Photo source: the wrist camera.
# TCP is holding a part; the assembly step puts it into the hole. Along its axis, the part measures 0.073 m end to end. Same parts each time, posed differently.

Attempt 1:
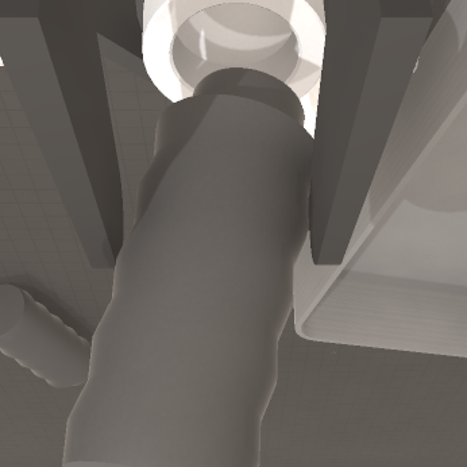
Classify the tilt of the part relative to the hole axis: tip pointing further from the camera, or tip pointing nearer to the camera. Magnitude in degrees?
5° nearer
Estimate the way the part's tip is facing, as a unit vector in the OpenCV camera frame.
[0.19, -0.91, 0.37]

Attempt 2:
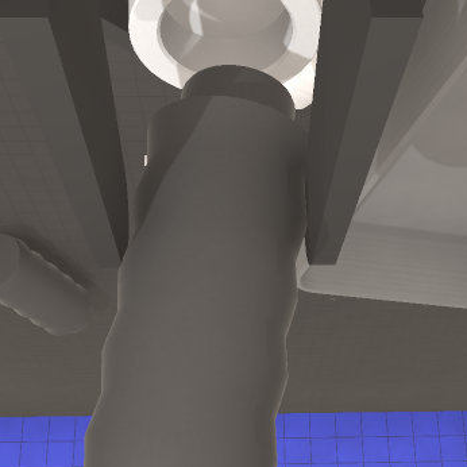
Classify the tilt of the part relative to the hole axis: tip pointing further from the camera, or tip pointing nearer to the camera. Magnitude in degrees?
3° nearer
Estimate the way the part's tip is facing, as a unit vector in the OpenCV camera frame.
[0.13, -0.94, 0.33]

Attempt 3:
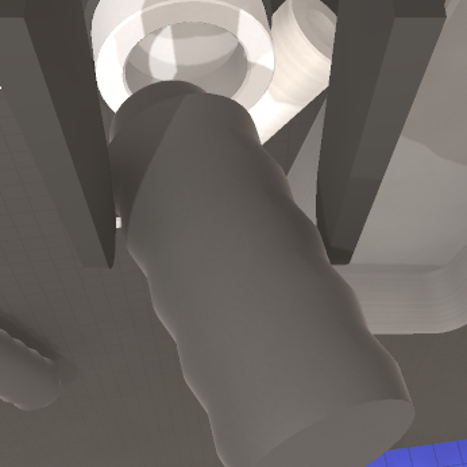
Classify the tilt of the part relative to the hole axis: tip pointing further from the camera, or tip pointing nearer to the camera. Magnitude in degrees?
3° further
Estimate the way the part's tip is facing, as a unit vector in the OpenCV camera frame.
[-0.40, -0.79, 0.47]

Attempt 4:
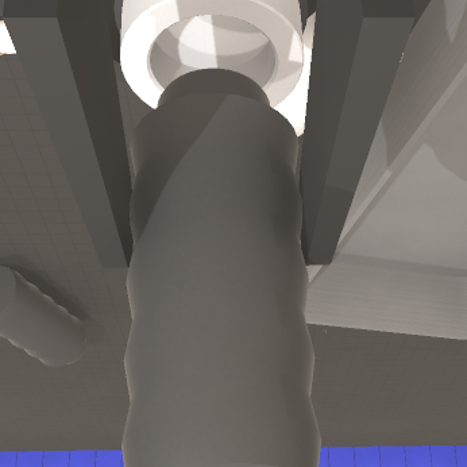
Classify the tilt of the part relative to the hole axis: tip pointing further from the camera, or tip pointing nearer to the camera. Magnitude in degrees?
0°
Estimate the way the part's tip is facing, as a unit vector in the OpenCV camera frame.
[-0.05, -0.91, 0.42]

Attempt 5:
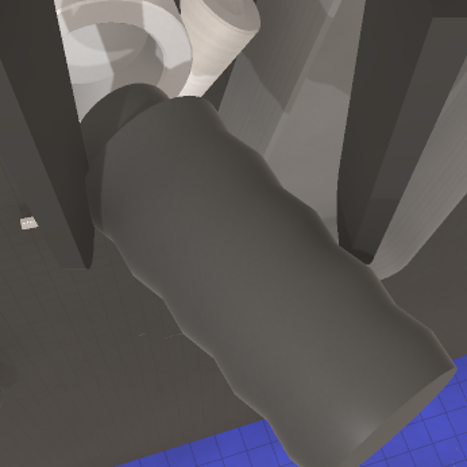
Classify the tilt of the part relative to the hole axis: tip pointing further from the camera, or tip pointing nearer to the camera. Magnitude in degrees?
3° nearer
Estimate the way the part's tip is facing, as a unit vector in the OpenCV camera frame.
[-0.64, -0.72, 0.27]

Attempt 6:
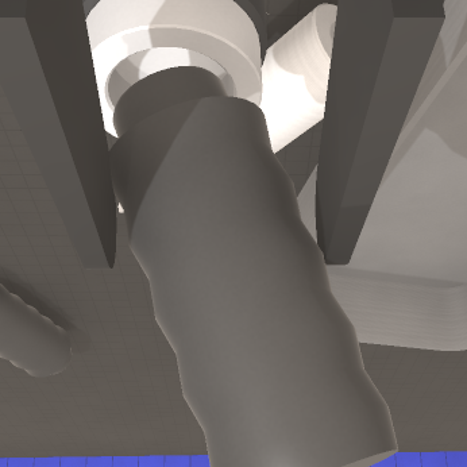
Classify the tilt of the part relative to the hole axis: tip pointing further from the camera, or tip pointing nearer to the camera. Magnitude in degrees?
7° nearer
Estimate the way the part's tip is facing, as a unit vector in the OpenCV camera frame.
[-0.36, -0.90, 0.24]

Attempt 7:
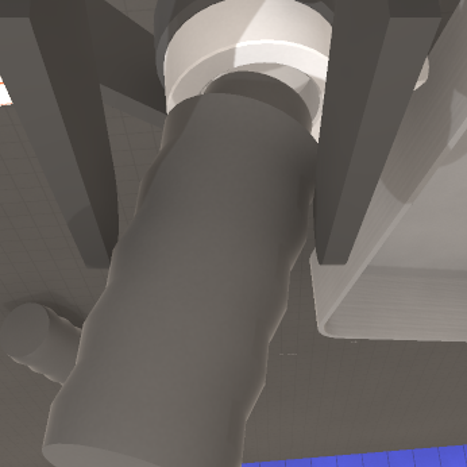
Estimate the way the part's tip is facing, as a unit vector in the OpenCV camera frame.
[0.26, -0.88, 0.41]

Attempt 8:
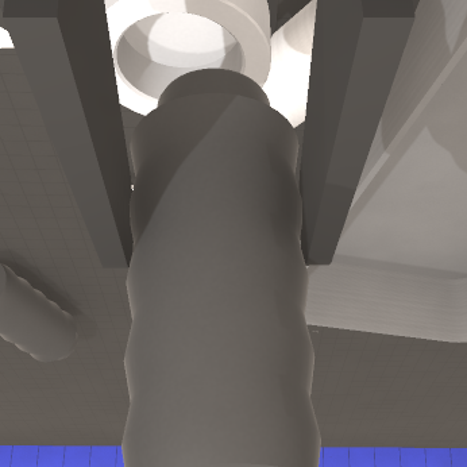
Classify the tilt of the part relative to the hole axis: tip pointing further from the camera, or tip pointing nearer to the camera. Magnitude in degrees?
0°
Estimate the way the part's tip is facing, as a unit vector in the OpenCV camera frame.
[-0.05, -0.91, 0.42]
